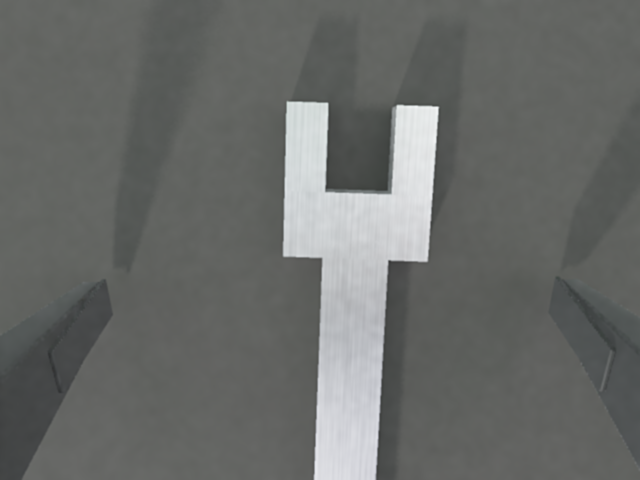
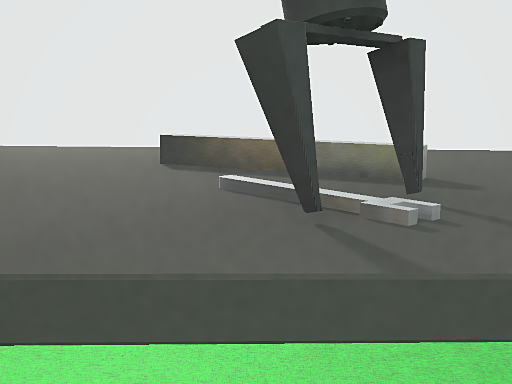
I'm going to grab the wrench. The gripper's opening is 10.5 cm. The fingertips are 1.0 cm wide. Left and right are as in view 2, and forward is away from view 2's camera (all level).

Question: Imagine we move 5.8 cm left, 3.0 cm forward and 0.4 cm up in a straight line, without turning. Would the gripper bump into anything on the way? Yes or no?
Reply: No
